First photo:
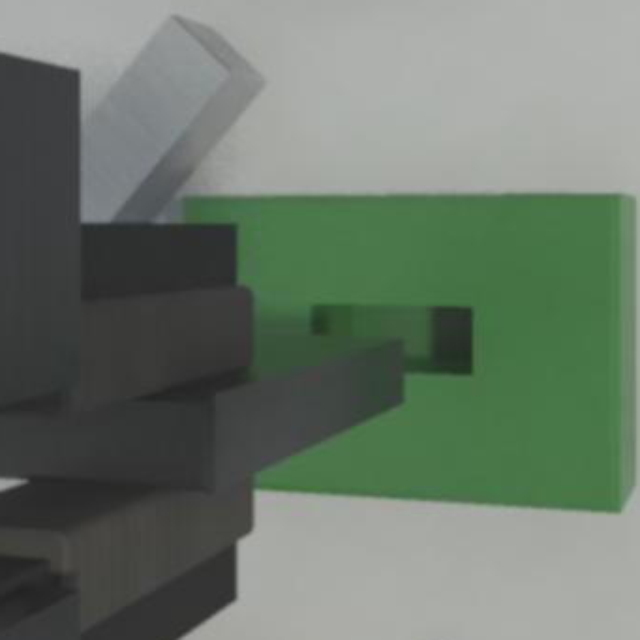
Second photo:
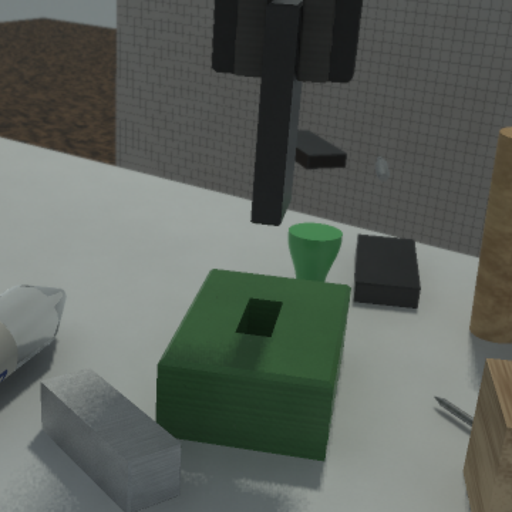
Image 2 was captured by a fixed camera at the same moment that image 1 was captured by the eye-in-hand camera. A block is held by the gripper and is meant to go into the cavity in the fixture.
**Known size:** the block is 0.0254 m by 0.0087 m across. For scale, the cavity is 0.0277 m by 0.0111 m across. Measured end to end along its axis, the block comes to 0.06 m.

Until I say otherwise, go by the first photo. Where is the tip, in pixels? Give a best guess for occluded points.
(317, 366)
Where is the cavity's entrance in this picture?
(390, 338)
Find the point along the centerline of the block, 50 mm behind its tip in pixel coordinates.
(137, 421)
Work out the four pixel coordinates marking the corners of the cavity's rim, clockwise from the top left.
(310, 303), (472, 306), (472, 375), (310, 370)
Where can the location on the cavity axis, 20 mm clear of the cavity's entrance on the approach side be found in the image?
(350, 350)
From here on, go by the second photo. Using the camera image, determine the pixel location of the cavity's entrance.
(260, 316)
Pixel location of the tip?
(271, 212)
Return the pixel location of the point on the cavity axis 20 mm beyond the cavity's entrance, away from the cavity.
(264, 257)
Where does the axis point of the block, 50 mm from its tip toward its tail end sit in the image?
(286, 38)
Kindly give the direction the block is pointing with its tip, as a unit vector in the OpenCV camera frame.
[-0.05, 0.90, 0.44]
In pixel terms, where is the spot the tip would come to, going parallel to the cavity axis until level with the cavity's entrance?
(262, 316)
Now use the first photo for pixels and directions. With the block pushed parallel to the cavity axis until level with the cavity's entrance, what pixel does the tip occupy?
(391, 344)
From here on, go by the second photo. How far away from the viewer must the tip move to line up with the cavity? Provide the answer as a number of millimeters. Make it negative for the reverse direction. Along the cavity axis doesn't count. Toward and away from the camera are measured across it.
-0.1
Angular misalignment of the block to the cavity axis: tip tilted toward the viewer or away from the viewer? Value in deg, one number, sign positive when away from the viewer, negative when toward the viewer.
0
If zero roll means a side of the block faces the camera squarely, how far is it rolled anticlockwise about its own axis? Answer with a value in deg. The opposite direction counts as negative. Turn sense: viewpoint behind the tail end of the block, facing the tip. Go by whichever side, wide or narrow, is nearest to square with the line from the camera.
-7
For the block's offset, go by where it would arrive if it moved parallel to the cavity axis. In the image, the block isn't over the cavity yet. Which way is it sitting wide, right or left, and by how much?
Right, 0.9 mm
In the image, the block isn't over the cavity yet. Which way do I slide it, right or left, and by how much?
Left, 0.9 mm
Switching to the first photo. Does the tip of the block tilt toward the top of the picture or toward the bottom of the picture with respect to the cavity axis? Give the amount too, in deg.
0°
